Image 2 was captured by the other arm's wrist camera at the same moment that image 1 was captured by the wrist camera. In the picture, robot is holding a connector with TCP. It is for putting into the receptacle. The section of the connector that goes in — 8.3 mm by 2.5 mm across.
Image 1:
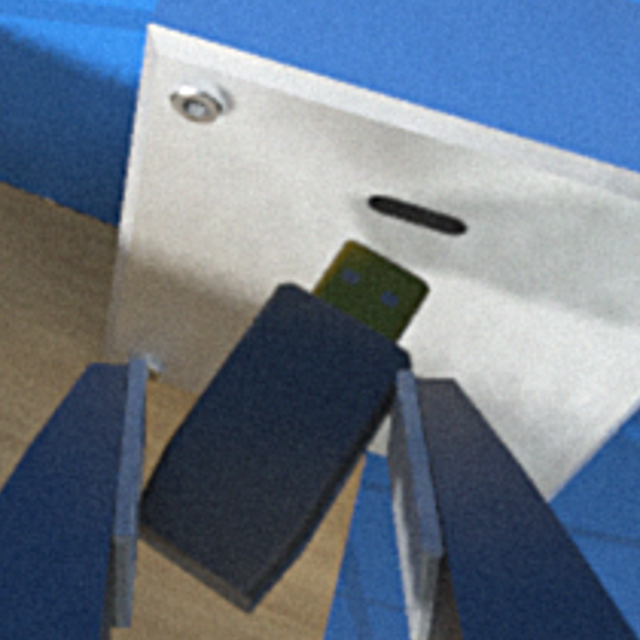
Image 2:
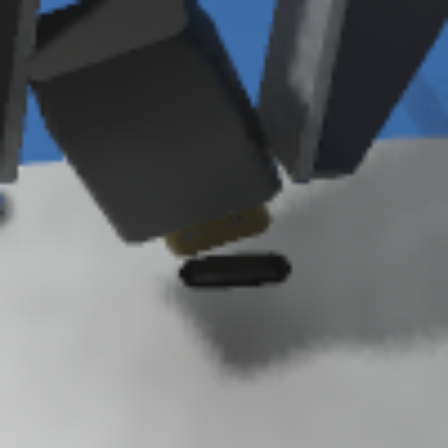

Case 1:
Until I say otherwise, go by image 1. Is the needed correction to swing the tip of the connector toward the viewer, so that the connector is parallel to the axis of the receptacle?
no
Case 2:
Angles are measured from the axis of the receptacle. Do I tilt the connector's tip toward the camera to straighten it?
No.
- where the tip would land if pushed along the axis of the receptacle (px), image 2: [218, 272]
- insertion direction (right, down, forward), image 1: [0.30, -0.76, 0.58]
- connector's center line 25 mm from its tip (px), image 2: [124, 66]
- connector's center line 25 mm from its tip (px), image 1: [225, 511]
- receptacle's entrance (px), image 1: [416, 215]
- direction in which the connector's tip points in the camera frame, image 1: [0.57, -0.69, 0.46]
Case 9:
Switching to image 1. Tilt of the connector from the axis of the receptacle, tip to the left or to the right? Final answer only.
right
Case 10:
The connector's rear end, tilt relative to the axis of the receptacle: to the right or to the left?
left
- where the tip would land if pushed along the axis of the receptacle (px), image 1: [401, 210]
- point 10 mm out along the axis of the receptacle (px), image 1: [393, 315]
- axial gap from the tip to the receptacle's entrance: 5.6 mm
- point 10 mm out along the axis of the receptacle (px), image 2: [240, 199]
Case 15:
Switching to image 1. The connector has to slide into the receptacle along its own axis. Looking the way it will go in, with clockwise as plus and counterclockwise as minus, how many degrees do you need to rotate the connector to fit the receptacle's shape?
+6°
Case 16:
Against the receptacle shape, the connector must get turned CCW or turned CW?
CW
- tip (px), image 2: [220, 233]
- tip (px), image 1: [388, 264]
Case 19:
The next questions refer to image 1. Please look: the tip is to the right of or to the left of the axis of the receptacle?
left
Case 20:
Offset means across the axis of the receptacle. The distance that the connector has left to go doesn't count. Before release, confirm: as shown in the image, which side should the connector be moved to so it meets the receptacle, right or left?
Right
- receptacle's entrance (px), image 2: [235, 270]
